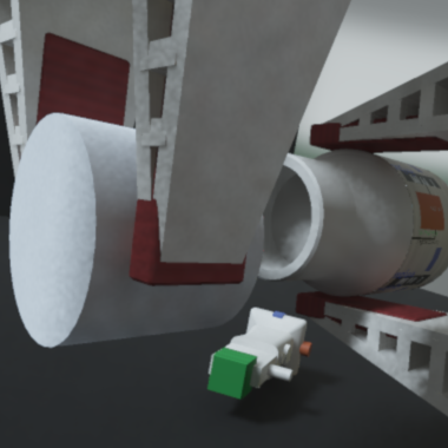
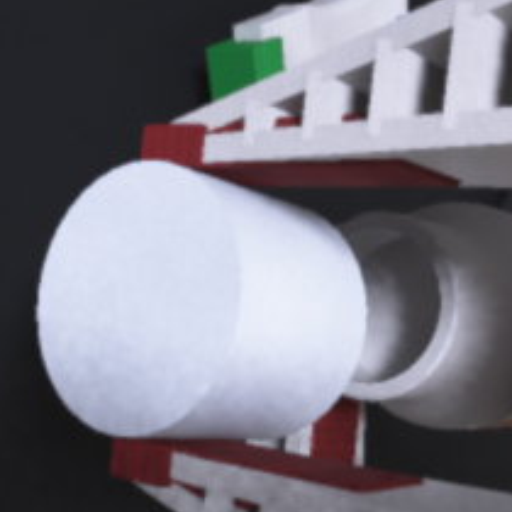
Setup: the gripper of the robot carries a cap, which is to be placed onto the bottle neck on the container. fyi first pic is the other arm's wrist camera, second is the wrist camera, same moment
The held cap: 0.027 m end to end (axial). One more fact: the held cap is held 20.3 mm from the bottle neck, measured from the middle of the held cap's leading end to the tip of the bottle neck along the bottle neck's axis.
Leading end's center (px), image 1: (205, 237)
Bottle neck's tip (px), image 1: (271, 217)
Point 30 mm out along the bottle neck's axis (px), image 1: (147, 206)
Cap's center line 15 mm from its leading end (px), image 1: (126, 233)
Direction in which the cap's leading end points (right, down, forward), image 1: [0.67, 0.02, 0.74]
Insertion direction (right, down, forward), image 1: [0.64, 0.01, 0.77]
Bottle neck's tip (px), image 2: (368, 306)
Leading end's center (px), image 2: (262, 322)
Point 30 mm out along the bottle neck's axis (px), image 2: (248, 290)
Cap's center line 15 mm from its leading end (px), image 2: (194, 310)
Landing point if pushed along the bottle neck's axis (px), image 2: (340, 329)
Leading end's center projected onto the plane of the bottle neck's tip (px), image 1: (282, 239)
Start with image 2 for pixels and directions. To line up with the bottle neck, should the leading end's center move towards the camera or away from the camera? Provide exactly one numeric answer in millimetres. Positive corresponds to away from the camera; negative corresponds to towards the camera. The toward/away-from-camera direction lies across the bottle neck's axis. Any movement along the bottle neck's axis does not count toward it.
-4.4
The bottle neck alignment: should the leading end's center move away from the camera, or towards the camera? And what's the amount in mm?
4.4 mm towards
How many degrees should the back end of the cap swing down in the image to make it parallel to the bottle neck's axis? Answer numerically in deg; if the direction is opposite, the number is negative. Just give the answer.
2.8
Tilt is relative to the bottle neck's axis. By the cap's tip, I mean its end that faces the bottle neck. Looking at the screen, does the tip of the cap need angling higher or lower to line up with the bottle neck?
Higher
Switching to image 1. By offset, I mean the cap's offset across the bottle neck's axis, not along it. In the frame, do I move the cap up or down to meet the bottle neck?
up
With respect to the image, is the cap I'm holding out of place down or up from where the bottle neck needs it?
down
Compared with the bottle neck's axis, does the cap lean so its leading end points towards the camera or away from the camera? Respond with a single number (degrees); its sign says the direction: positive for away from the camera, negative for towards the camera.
-2.8
